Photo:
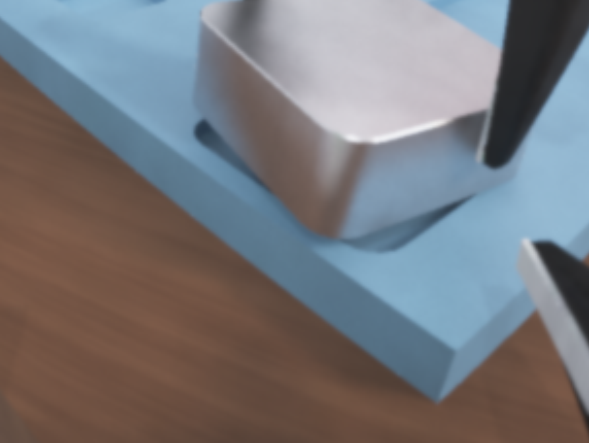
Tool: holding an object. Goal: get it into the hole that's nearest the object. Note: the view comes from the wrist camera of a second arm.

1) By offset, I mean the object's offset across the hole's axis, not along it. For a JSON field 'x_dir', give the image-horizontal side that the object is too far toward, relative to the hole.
left
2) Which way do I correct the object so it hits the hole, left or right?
right
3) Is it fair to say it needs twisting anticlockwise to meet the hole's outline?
Yes
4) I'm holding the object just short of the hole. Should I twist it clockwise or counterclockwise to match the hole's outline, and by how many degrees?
Counterclockwise, 11 degrees.
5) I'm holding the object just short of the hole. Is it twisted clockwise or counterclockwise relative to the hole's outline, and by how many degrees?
Clockwise, 11 degrees.
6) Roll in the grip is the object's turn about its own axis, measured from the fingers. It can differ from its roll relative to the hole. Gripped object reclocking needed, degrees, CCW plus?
+11°
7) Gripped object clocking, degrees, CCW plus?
-11°
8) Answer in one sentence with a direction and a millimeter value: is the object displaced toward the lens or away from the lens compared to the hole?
It is displaced 2.1 mm toward the lens.
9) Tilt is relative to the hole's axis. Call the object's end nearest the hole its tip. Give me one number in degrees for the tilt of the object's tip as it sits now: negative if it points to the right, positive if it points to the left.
+4°
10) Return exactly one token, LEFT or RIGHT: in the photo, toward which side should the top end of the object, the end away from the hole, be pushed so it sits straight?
LEFT
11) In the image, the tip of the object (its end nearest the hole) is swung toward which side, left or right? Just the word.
left
